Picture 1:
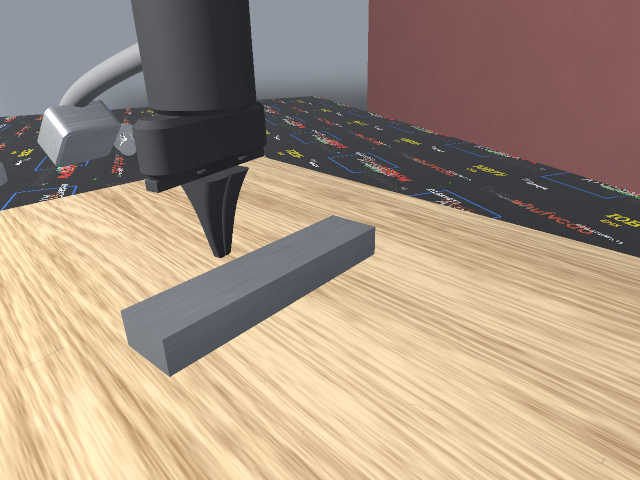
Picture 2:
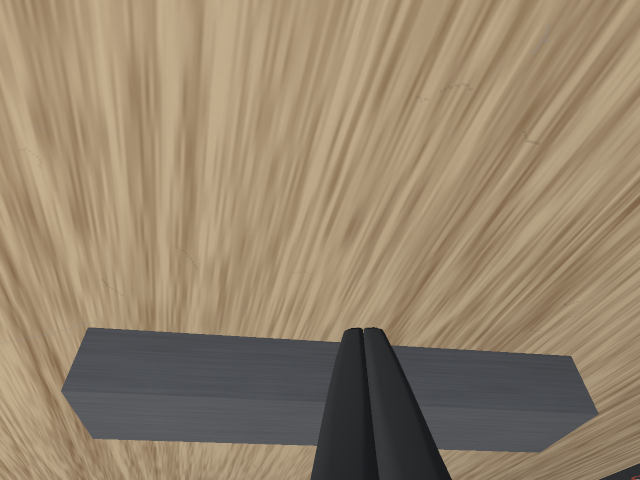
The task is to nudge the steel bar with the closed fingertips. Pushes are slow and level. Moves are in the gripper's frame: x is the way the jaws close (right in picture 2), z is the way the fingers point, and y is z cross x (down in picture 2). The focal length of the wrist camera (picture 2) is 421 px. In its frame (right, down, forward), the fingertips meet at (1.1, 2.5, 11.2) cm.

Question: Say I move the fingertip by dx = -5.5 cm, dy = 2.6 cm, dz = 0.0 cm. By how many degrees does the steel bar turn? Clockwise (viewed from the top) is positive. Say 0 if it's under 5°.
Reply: -8

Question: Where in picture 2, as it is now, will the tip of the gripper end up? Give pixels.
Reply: (181, 382)

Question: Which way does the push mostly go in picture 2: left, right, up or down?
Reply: left
